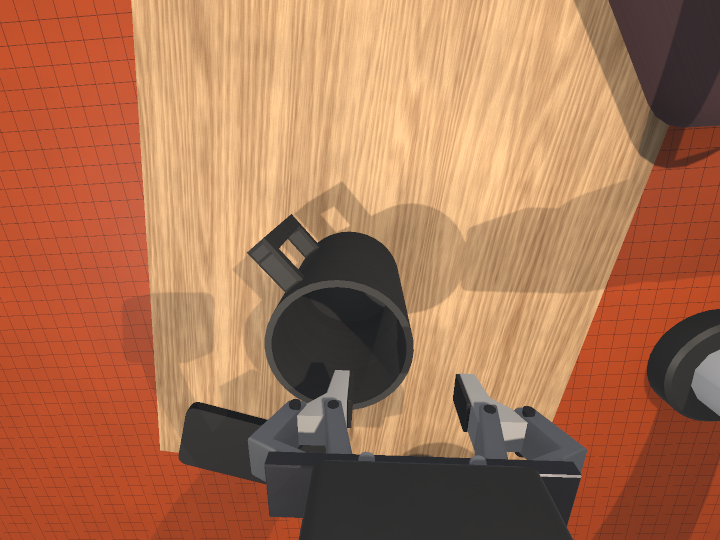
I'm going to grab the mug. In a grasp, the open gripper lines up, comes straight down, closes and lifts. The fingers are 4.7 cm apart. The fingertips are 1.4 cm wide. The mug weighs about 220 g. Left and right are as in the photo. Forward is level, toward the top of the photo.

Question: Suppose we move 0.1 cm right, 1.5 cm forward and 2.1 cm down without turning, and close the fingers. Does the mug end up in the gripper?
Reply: Yes

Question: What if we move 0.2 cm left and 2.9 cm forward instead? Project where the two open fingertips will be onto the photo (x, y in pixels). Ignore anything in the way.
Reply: (349, 327) and (456, 330)

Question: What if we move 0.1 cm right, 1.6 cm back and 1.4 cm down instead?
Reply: (356, 392) and (446, 395)
